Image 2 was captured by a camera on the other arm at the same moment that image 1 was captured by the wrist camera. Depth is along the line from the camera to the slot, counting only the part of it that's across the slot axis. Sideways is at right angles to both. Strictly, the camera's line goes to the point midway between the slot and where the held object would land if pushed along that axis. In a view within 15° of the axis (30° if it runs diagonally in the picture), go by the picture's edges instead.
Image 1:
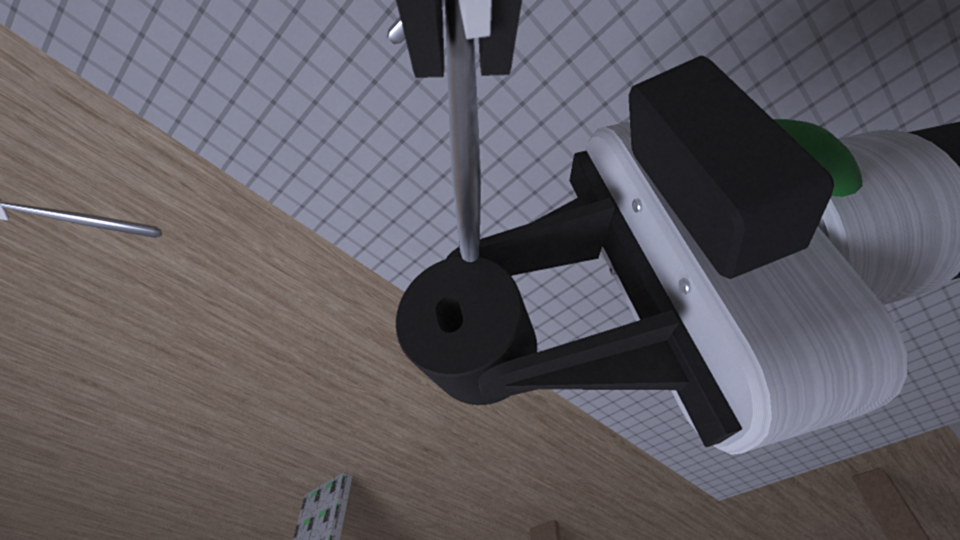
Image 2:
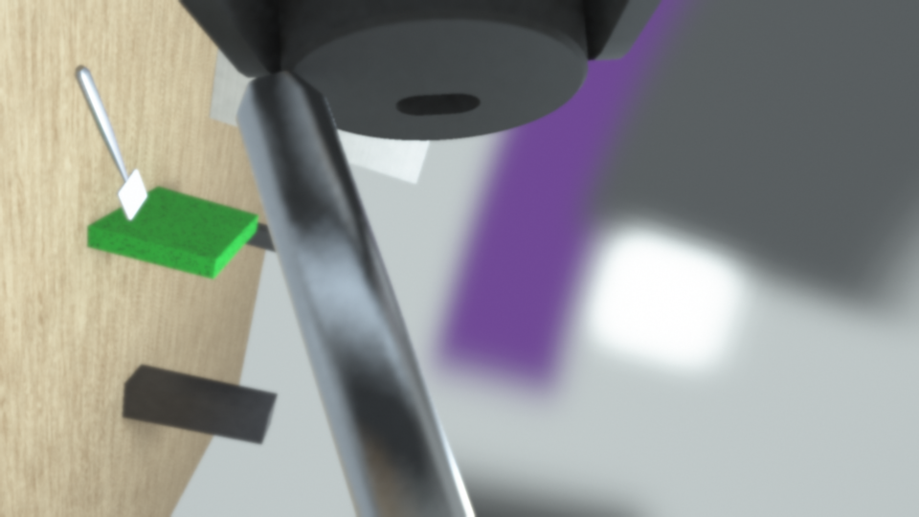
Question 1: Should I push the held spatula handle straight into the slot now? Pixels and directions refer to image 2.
Not yet. Swing the held spatula handle's tail end 15° to the left and 12° further from the camera, pivoting on its leading end. Roll it 8° anticlockwise, as seen from its tail end. Shift the held spatula handle 22.3 mm to the right and 9.7 mm further from the camera. Then slide it straight in.
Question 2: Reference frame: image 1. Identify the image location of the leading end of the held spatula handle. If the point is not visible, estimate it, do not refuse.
(469, 249)
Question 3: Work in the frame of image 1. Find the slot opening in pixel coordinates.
(449, 314)
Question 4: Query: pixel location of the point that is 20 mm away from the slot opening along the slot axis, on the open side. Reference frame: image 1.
(429, 287)
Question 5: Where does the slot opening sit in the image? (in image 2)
(437, 105)
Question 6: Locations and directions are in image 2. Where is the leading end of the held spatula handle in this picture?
(273, 84)
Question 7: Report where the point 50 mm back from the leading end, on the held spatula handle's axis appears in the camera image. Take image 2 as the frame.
(404, 483)
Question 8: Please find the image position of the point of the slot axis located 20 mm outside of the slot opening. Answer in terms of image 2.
(445, 233)
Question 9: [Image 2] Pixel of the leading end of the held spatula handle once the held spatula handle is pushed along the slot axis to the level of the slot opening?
(273, 75)
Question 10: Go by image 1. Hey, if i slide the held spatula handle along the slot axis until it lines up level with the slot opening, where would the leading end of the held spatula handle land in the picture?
(470, 251)
